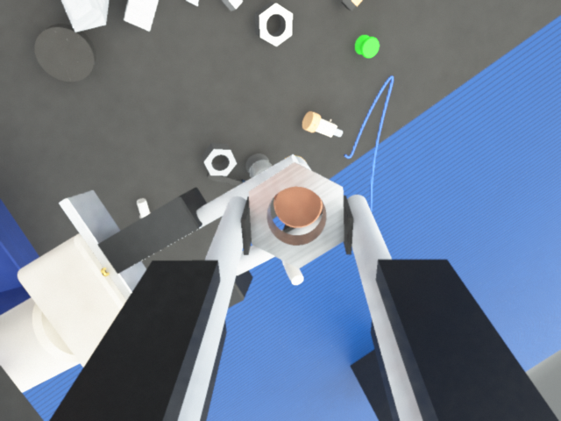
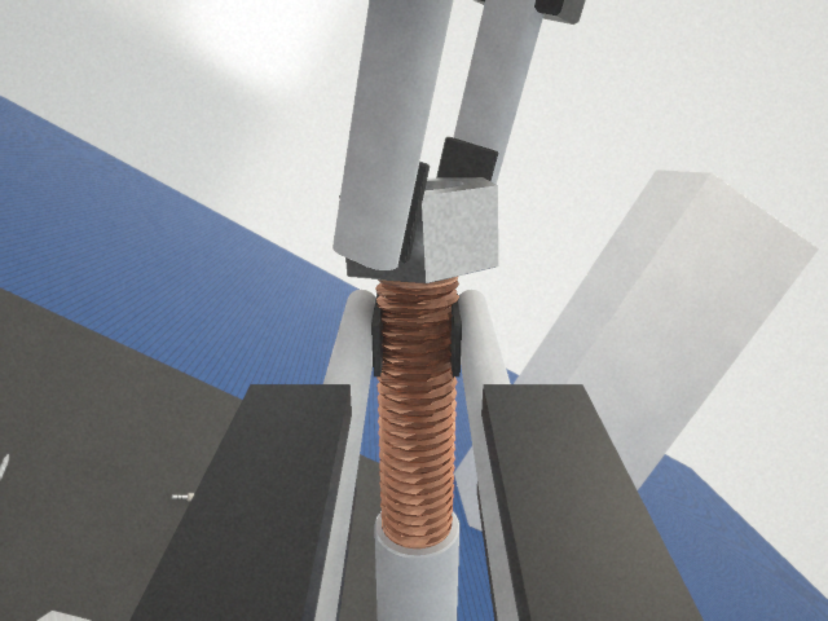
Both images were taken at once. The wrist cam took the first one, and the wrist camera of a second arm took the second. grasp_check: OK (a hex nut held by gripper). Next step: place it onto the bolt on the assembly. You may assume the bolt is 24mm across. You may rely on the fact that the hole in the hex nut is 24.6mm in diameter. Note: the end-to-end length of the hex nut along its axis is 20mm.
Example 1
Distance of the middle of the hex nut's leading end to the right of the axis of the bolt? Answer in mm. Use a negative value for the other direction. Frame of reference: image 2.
1.0
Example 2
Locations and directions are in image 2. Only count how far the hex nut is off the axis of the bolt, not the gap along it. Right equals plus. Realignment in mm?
-1.0 mm
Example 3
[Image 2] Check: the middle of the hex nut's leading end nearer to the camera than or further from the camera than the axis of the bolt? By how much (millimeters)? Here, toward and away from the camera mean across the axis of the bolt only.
nearer, 1.6 mm
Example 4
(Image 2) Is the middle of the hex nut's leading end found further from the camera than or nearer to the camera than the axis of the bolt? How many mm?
nearer, 1.6 mm
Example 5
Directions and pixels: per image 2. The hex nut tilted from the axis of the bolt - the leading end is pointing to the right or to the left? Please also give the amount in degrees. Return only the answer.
right, 3°
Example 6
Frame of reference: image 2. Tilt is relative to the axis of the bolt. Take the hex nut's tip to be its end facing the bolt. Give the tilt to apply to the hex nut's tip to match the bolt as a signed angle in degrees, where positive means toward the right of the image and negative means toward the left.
-3°
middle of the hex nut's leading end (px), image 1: (296, 209)
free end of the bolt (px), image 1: (298, 204)
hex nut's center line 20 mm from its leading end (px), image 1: (296, 216)
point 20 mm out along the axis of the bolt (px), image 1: (299, 213)
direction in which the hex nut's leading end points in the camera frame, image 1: [0.04, -0.13, 0.99]
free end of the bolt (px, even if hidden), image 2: (417, 271)
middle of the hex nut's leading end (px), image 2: (420, 261)
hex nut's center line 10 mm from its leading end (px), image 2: (418, 225)
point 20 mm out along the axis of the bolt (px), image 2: (417, 198)
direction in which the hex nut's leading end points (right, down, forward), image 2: [0.06, 0.95, 0.31]
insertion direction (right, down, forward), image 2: [0.00, 0.95, 0.32]
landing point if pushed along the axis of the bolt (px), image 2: (420, 273)
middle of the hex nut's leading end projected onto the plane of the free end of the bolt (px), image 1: (296, 208)
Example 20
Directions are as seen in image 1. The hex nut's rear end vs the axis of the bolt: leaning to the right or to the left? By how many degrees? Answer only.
left, 1°
